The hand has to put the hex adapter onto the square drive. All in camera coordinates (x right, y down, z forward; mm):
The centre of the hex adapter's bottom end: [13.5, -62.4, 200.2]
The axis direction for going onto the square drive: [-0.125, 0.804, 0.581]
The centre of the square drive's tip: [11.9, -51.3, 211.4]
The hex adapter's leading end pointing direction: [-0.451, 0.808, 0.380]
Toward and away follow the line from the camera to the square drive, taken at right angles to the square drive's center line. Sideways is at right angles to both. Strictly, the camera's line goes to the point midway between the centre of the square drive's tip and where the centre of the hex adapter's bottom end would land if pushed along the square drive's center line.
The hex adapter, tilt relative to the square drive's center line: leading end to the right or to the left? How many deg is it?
18° left
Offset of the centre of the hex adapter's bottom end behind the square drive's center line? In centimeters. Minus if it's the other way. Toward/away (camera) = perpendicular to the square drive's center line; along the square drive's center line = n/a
-0.26
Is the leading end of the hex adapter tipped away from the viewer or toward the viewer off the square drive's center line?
toward
